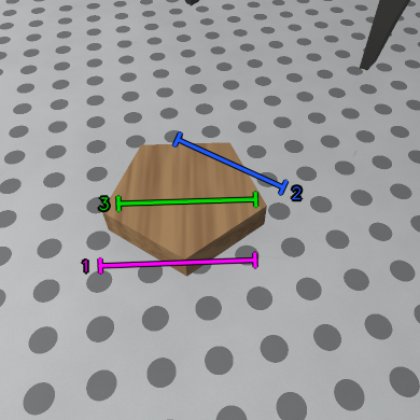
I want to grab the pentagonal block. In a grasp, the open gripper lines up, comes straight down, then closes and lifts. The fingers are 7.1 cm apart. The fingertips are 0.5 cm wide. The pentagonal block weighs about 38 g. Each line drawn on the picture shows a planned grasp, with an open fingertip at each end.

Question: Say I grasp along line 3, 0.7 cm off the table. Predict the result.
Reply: A finger hits the pentagonal block on the way in.
